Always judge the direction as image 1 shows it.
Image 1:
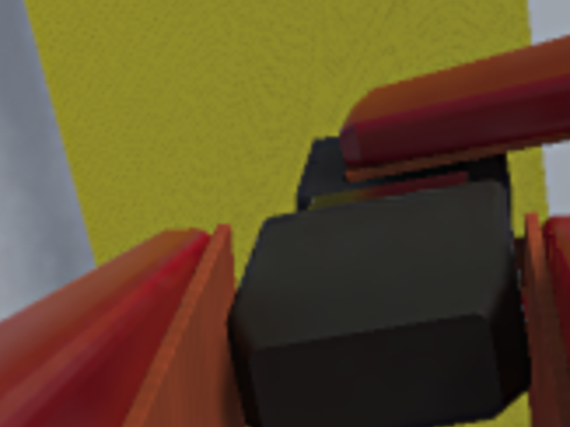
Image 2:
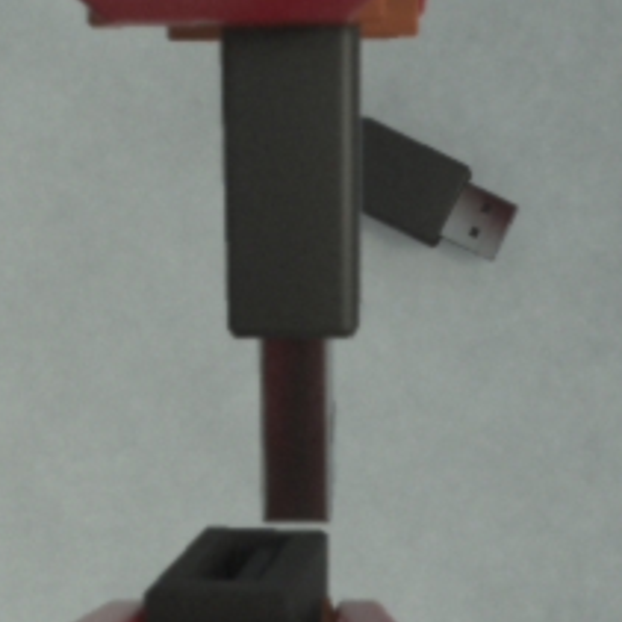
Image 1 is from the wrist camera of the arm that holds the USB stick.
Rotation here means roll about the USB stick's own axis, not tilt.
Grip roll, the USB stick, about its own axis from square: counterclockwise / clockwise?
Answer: counterclockwise
